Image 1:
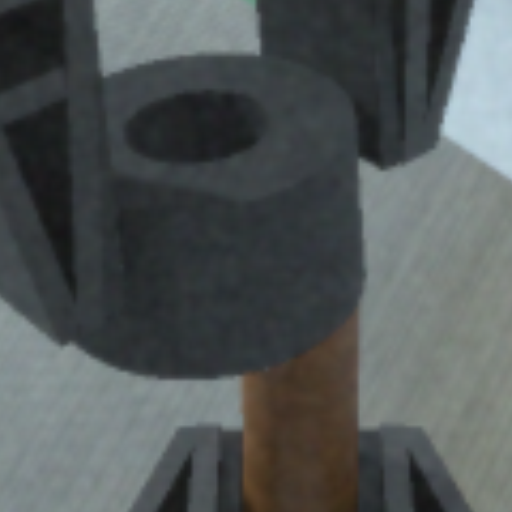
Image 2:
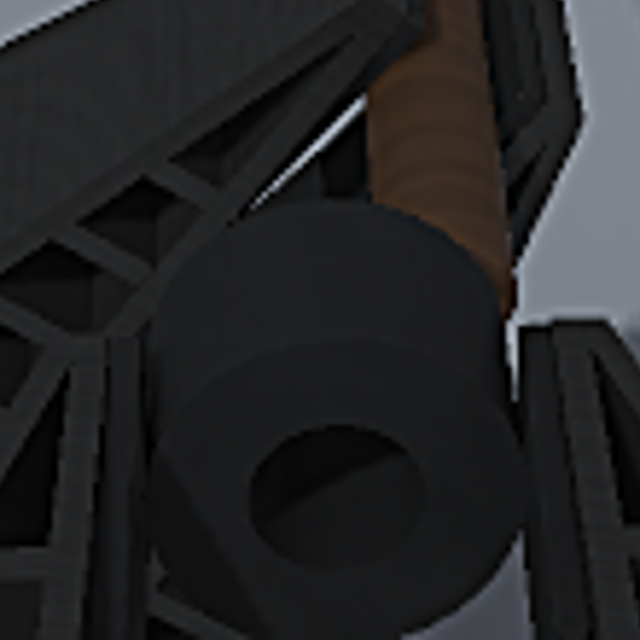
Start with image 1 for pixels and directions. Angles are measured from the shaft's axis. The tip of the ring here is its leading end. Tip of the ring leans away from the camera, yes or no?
No
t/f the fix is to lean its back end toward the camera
true
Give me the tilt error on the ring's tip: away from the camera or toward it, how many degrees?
Toward the camera, 5.4°
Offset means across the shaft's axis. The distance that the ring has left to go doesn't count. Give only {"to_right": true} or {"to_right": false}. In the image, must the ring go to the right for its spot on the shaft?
{"to_right": true}
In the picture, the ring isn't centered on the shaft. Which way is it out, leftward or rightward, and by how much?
Leftward, 5.6 mm
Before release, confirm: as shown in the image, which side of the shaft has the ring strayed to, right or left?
Left
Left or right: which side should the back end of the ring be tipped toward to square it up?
Right
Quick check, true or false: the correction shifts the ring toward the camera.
False
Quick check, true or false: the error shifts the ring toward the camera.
True
